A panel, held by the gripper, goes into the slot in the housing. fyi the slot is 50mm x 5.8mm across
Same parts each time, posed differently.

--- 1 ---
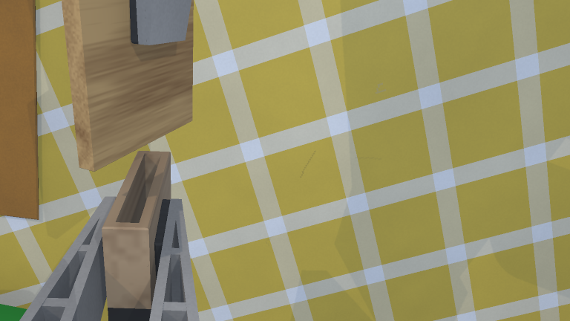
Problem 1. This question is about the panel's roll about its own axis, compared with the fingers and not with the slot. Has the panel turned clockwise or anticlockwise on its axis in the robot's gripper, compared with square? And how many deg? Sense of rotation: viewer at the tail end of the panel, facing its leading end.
0°

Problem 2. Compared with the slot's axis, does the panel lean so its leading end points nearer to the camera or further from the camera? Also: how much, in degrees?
Further, 2°
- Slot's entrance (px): (142, 182)
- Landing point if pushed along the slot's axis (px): (144, 174)
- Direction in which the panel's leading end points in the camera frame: [-0.03, 0.89, 0.46]
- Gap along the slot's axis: 10.4 mm

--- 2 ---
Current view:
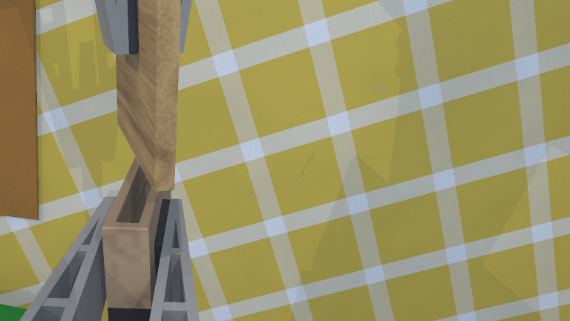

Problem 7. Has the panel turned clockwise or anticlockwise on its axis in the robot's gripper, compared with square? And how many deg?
0°

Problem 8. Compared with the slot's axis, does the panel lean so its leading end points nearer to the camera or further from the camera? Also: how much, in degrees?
Further, 3°
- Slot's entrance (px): (142, 182)
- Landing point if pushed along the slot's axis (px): (142, 182)
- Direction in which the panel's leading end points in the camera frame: [-0.07, 0.88, 0.47]
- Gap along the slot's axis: 9.1 mm

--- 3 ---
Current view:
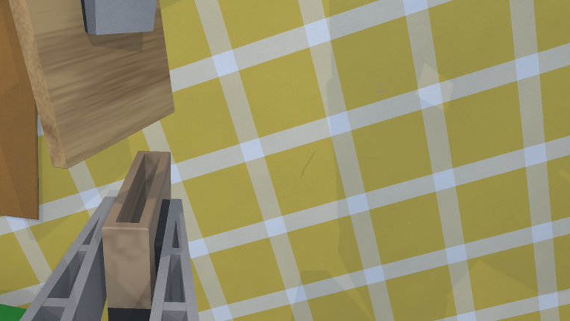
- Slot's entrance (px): (142, 182)
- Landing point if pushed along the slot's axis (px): (124, 180)
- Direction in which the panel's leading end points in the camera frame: [0.10, 0.90, 0.43]
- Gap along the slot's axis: 13.4 mm

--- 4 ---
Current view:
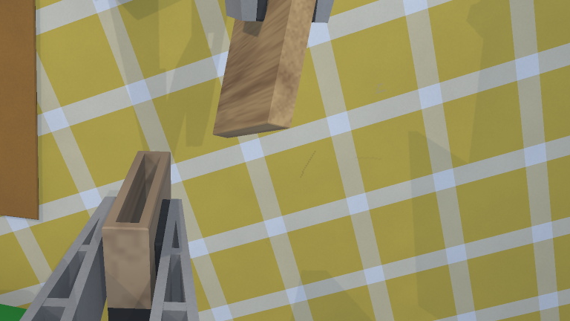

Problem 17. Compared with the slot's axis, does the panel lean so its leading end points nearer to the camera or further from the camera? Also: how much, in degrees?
Nearer, 22°
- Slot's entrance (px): (142, 182)
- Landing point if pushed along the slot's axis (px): (239, 205)
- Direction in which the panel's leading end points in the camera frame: [-0.19, 0.98, 0.04]
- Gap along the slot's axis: 20.3 mm

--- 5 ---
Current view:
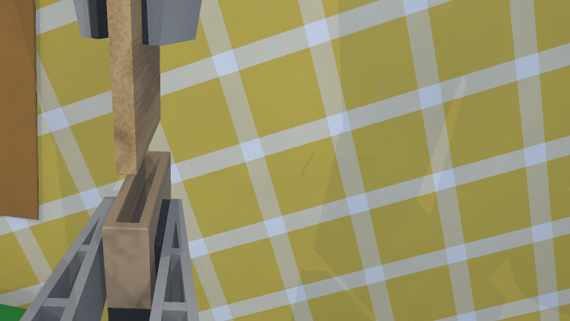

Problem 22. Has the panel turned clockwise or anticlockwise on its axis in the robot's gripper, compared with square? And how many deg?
Anticlockwise, 26°

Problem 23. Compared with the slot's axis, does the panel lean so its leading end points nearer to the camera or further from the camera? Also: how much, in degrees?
0°
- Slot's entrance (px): (142, 182)
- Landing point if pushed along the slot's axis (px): (143, 178)
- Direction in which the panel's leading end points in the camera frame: [-0.03, 0.90, 0.43]
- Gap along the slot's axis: 11.0 mm

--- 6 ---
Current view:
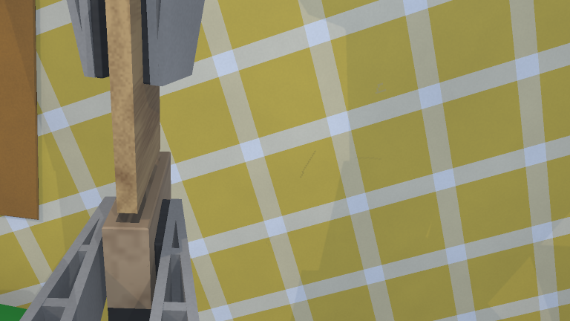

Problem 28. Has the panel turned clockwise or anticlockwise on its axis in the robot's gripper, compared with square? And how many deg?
Anticlockwise, 22°

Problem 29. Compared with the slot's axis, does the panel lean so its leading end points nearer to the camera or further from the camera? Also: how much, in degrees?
0°
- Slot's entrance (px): (142, 182)
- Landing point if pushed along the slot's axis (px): (142, 182)
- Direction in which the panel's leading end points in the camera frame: [-0.04, 0.91, 0.42]
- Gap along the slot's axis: 1.9 mm

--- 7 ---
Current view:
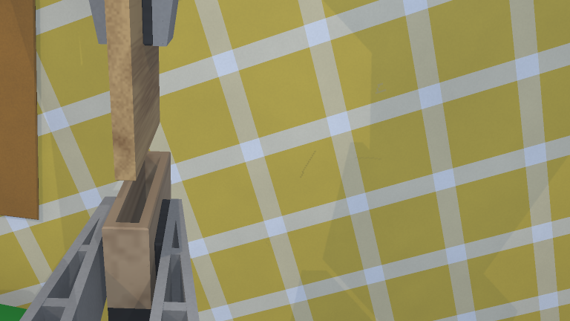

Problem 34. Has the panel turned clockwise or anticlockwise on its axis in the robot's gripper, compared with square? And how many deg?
0°

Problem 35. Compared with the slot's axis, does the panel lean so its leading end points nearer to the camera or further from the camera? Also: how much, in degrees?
0°
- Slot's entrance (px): (142, 182)
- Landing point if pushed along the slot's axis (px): (142, 182)
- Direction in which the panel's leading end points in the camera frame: [-0.03, 0.90, 0.43]
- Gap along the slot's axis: 10.8 mm

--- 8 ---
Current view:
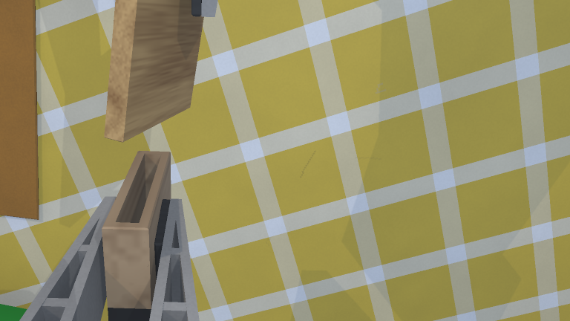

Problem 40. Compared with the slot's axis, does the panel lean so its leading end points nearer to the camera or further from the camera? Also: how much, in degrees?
Nearer, 1°
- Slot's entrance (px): (142, 182)
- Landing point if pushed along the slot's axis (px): (155, 179)
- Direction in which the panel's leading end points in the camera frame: [-0.17, 0.90, 0.39]
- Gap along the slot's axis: 17.9 mm
